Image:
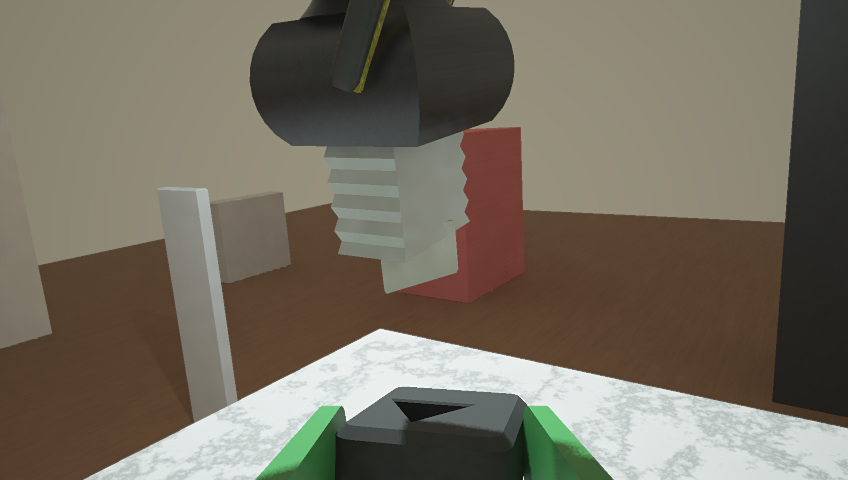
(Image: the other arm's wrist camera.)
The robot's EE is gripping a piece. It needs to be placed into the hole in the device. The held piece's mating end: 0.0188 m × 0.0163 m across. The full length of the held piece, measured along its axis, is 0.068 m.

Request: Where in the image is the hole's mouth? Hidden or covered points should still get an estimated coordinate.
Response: [426, 407]

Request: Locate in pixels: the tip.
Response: [411, 276]

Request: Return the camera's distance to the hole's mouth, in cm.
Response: 13.7 cm

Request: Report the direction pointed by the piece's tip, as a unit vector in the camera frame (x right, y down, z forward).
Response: [0.09, 0.94, 0.32]

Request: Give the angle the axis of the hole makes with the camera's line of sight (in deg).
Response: 76°

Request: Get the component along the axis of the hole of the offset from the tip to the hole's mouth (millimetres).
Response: 30.4 mm

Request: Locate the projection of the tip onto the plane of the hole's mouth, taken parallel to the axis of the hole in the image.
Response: [410, 409]

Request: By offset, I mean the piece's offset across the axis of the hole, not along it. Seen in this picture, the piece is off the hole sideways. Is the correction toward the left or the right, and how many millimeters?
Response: Toward the right, 3.7 mm

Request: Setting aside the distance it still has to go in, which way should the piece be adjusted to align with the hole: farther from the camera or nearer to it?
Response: Farther

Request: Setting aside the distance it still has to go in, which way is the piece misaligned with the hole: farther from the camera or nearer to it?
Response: Nearer

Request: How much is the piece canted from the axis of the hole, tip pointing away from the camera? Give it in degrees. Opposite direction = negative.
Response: 21

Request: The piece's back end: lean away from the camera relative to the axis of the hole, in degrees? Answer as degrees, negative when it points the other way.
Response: -21

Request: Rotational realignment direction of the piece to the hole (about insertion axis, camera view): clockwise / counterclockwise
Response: counterclockwise

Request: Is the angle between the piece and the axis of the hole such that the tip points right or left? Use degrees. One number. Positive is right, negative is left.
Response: 6

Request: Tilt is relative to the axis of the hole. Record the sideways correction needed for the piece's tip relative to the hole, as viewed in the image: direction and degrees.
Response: Left, 6°
